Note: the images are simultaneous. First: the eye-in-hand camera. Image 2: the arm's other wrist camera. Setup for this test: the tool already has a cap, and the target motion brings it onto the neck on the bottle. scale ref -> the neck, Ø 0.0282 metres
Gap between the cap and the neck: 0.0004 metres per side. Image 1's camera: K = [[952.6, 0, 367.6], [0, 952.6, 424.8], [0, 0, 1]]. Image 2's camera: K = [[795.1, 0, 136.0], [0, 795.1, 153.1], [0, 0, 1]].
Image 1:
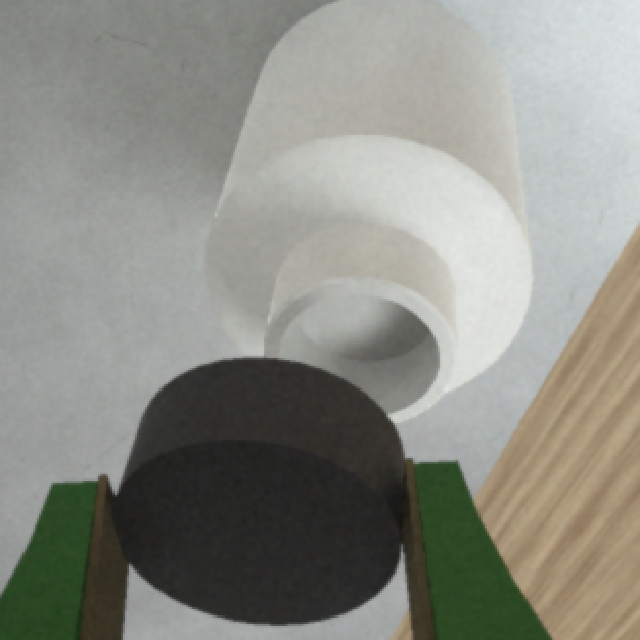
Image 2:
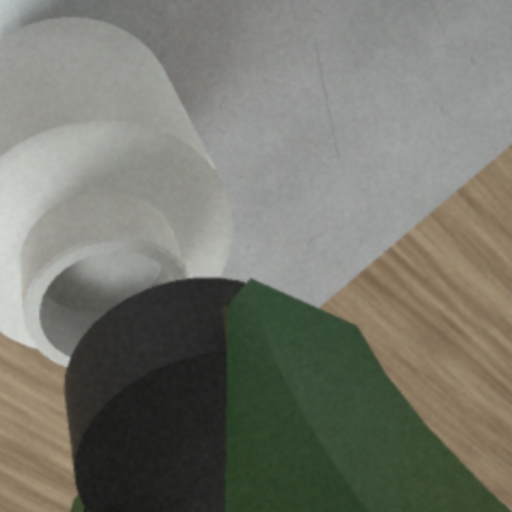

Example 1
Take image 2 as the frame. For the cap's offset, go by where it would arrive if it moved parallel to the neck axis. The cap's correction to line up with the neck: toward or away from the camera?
Away
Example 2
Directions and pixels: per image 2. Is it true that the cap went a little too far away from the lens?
No
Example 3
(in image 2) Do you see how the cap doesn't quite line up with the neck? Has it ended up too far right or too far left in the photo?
It's ended up too far right.
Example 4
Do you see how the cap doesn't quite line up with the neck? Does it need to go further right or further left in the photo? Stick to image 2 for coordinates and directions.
It needs to go further left.
